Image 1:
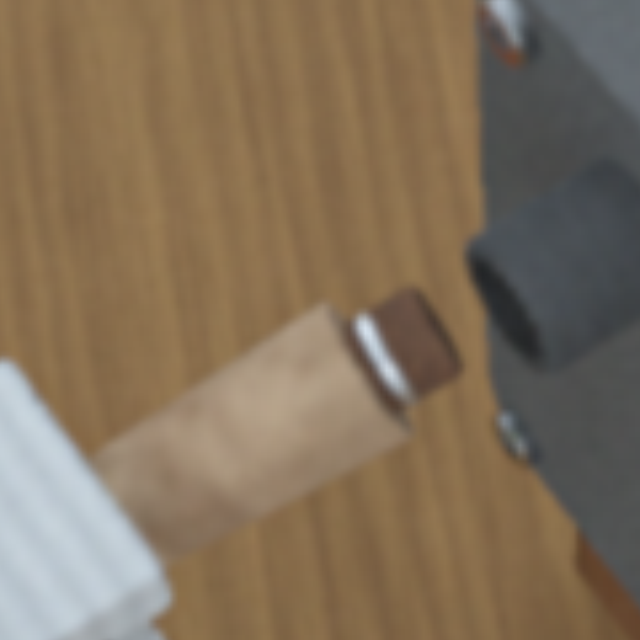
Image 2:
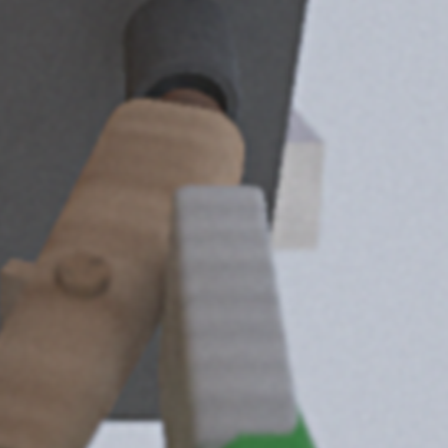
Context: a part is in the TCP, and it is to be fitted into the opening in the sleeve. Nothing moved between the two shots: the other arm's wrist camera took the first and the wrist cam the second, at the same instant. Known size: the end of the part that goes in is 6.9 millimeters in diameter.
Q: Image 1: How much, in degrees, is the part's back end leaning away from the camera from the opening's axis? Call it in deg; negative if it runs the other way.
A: 21
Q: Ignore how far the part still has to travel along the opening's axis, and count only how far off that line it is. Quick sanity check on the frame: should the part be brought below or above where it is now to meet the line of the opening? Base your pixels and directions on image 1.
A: Below
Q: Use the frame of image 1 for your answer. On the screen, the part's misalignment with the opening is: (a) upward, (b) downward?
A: (a) upward
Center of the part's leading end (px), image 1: [439, 328]
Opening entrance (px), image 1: [506, 310]
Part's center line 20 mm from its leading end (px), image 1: [184, 479]
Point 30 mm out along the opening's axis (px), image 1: [126, 549]
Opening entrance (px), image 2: [184, 108]
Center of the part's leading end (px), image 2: [188, 124]
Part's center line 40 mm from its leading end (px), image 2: [39, 400]
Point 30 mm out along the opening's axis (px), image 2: [210, 350]
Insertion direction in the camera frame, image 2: [0.00, -0.73, 0.69]
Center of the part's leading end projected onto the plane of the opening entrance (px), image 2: [185, 95]
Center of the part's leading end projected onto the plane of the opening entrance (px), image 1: [493, 294]
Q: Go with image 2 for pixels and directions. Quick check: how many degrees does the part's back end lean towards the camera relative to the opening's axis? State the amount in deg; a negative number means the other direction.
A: 13
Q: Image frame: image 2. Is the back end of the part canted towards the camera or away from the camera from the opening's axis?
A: Towards
